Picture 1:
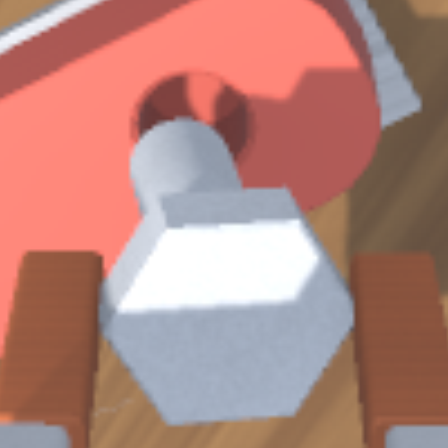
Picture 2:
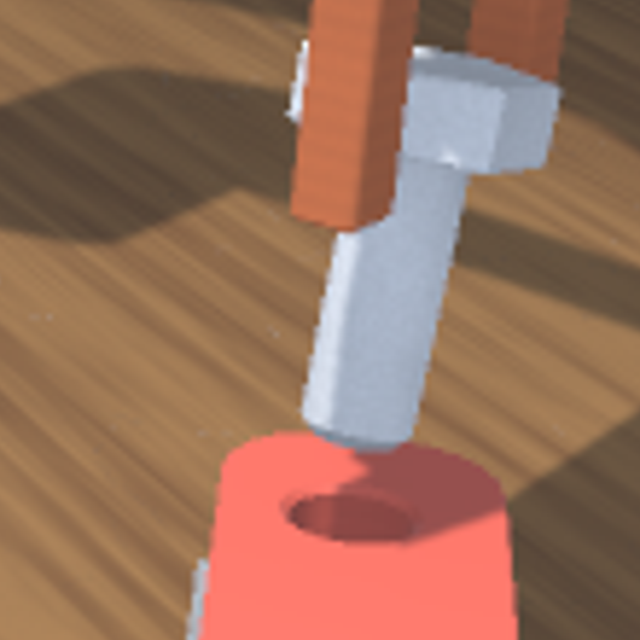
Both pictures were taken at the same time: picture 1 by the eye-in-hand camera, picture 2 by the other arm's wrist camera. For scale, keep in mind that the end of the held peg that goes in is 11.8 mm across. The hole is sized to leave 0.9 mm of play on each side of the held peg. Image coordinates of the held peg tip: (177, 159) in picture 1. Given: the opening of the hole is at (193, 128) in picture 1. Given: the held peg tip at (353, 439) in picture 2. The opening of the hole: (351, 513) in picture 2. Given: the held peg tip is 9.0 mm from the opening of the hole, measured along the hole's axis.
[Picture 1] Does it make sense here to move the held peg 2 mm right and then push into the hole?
Not yet. Swing the held peg's tail end 9.5° left, pivoting on its leading end. Then make that move, and slide it straight in.
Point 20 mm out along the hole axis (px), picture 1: (190, 201)
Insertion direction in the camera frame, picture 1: [-0.03, -0.43, 0.90]
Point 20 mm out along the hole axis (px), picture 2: (373, 334)
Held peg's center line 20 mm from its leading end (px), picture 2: (393, 250)
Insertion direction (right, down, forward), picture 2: [-0.08, 0.88, 0.47]
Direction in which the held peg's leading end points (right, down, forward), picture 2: [-0.18, 0.92, 0.34]
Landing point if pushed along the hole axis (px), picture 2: (343, 517)
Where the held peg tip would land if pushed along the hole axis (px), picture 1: (179, 128)
